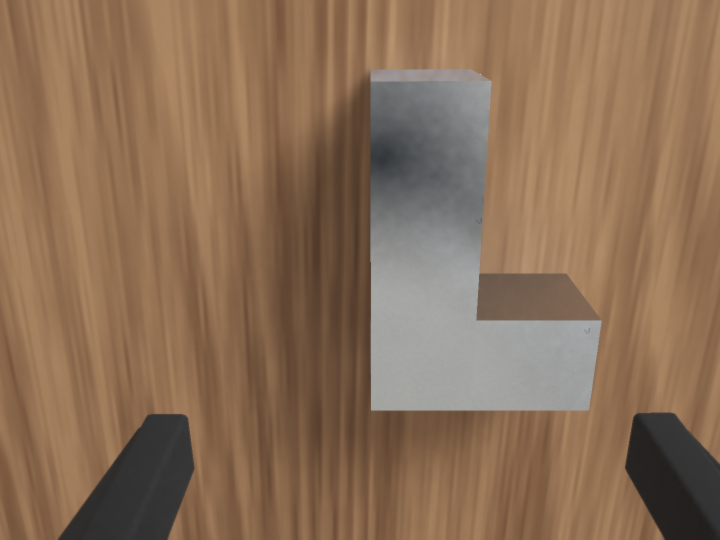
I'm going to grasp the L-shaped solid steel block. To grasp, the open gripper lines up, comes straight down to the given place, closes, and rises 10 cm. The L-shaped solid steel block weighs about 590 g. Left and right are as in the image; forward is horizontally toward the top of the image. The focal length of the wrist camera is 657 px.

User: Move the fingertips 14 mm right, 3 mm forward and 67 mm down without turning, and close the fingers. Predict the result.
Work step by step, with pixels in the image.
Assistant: Open fingertips: [312, 271] and [590, 269]
Their height above the table: 12 mm
Way in: clear.
The fingers overlap it by 17 mm from their tips.
Width at the pads: 39 mm
Once gripped, the pads press on it head-on.
Weight: about 590 g
Center of mass: [448, 268], 8 mm horizontally from the middle of where it's gripped
The pads can hold that.
Answer: It's held firmly, and lifts cleanly.
